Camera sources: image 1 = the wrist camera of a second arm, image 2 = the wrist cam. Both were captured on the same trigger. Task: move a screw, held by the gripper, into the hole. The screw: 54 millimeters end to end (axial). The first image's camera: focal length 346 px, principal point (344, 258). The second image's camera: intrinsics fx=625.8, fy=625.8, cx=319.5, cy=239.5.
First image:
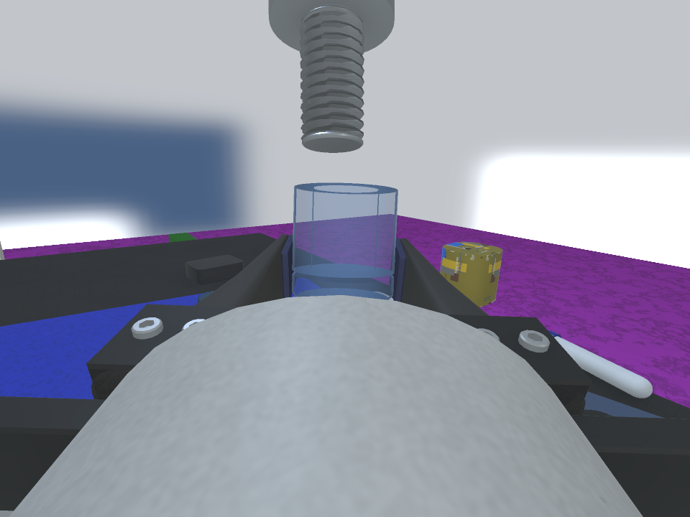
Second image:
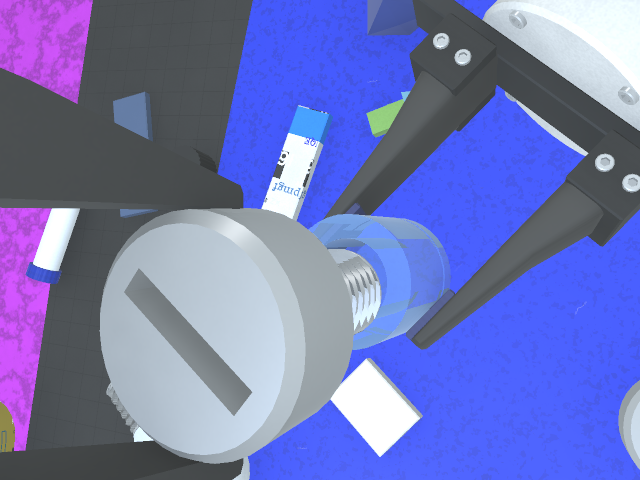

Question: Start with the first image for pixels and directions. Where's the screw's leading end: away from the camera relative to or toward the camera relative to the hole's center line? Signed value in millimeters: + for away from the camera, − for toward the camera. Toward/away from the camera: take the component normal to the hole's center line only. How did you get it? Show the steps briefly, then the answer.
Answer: The first image: tip at (332, 145), hole at (346, 189)
The second image: tip at (342, 291), hole at (346, 281)
Let g be the gap along the axis, d the offset away from the first image's camera, and s the offset to the right in the first image
s ≈ -4.7 mm
In the first image it looks 13.2 mm out along the axis: 0.99 g - 0.1 d = 13.2
In the second image it looks 1.2 mm out along the axis: 0.43 g + 0.69 d + 0.59 s = 1.2
Solving: g = 13.1 mm, d = -2.4 mm
=> -2.4

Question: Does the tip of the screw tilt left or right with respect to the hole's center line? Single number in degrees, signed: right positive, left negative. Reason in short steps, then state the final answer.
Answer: Tip at (332, 145)
30 mm back along its center line: (332, 46)
If it were straight, that would be at (335, 44)
The difference has a component of 3.6 px left
At about 3.27 px/mm, that's 3.6 / 3.27 = 1.1 mm
Its rear end leans asin(1.1 / 30) = 2° that way, so its tip points right
=> 2

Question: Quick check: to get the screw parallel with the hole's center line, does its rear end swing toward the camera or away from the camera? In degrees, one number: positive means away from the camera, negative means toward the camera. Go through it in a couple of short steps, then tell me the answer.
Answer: Tip at (332, 145)
30 mm back along its center line: (332, 46)
If it were straight, that would be at (335, 44)
The difference has a component of 1.8 px away from the camera
At about 1.68 px/mm, that's 1.8 / 1.68 = 1.1 mm
Its rear end leans asin(1.1 / 30) = 2° that way, so its tip points toward the camera
=> -2

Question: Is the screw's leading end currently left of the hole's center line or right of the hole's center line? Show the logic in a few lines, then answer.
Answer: Tip at (332, 145), hole at (346, 189)
Gap along the axis ≈ 13.0 mm
Pushed straight in, it lands at (331, 188)
Its miss has a component of 14.8 px left
Scale that way ≈ 3.13 px/mm
Offset = 14.8 / 3.13 = 4.7 mm
=> left
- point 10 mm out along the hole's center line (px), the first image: (347, 157)
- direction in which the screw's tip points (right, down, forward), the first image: [0.00, 1.00, 0.06]
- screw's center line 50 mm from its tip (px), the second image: (203, 333)
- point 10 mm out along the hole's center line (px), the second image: (328, 284)
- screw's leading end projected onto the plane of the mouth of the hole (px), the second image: (365, 287)
